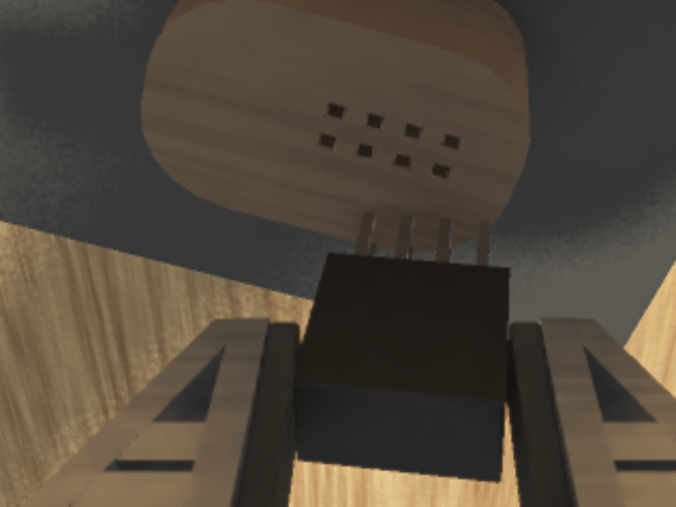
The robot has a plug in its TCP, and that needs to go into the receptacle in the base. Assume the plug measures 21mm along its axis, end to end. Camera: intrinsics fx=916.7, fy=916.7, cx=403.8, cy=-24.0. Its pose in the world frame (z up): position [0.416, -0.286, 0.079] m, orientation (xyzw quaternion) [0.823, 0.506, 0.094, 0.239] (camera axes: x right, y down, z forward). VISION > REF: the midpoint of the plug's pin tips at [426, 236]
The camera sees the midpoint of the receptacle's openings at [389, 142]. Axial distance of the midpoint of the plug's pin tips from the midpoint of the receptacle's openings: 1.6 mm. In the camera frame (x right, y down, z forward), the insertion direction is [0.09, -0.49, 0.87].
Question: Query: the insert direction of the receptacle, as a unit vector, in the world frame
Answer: [0.00, 0.00, -1.00]
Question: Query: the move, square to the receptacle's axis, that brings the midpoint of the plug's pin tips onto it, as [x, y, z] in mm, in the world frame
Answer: [-9.9, 1.3, 0.0]
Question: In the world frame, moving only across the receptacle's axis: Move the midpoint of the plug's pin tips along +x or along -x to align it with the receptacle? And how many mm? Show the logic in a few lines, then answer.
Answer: Move right ≈ -4.4 mm, along [0.55, 0.84, 0.00]
Move farther from the camera ≈ -9.0 mm, along [0.84, -0.55, 0.00]
x: -4.4 × 0.55 + -9.0 × 0.84 = -10.0 mm
Answer: 10.0 mm -x
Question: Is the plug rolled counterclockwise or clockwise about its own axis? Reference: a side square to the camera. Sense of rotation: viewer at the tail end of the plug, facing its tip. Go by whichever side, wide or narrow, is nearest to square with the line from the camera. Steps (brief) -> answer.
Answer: Across its tip, its midline runs from [364, 231] to [490, 241]
Square to the camera, that would run from [364, 226] to [489, 247]
So it's rolled about 6° counterclockwise
Answer: Counterclockwise
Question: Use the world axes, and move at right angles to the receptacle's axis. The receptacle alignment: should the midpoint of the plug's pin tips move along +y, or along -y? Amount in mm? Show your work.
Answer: Move right ≈ -4.4 mm, along [0.55, 0.84, 0.00]
Move farther from the camera ≈ -9.0 mm, along [0.84, -0.55, 0.00]
y: -4.4 × 0.84 + -9.0 × -0.55 = 1.3 mm
Answer: 1.3 mm +y
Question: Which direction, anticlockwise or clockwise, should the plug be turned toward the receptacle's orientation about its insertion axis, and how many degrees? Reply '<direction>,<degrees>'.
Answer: clockwise,16
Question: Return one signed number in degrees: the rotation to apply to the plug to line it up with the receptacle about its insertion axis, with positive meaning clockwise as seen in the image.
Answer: 16
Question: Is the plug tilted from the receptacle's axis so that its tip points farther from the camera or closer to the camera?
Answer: Farther
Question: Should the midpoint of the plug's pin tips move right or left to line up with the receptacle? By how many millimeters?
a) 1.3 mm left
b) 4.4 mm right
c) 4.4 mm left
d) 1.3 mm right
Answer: c
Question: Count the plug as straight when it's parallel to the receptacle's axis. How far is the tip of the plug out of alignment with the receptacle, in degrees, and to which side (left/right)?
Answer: 3 degrees, right
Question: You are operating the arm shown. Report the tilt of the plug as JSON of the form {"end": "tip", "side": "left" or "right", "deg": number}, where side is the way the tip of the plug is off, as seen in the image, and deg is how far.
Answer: {"end": "tip", "side": "right", "deg": 3}
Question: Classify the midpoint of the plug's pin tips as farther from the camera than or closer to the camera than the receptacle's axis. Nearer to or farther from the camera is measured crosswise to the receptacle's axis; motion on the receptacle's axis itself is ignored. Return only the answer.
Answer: Farther
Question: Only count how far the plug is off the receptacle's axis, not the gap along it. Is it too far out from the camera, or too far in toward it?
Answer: Too far out from the camera, 9.0 mm.
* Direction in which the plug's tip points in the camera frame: [0.12, -0.40, 0.91]
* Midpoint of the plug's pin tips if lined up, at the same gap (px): [387, 154]
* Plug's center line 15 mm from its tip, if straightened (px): [414, 379]
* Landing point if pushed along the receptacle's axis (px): [428, 223]
